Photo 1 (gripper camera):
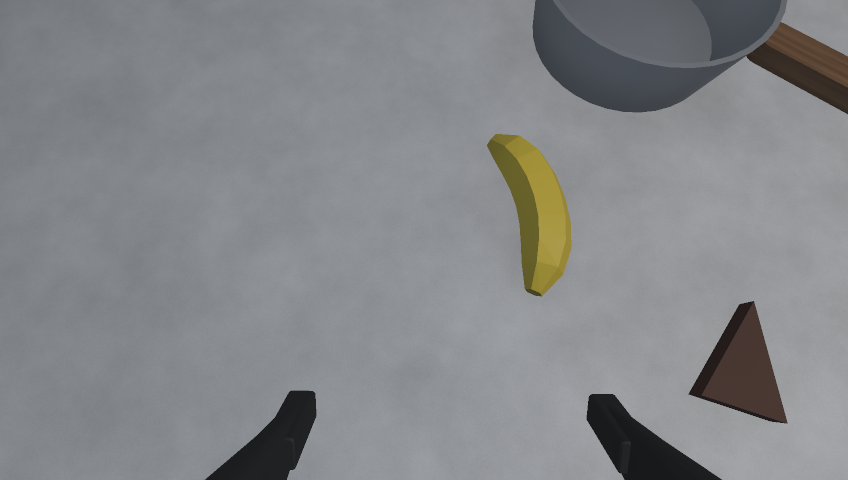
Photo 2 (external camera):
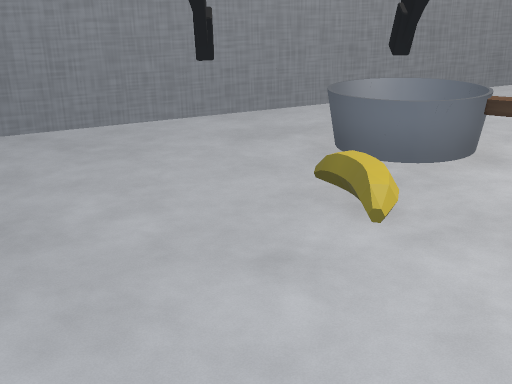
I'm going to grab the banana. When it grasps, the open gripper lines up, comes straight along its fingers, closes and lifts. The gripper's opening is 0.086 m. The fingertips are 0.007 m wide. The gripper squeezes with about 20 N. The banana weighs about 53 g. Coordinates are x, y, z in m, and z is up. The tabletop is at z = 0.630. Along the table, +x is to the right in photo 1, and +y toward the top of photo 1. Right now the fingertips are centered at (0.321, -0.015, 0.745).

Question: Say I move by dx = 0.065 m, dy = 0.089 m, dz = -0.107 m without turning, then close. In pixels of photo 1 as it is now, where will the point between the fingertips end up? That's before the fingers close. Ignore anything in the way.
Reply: (541, 241)

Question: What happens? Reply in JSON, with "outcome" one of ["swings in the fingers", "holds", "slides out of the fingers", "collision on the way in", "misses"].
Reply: {"outcome": "holds"}
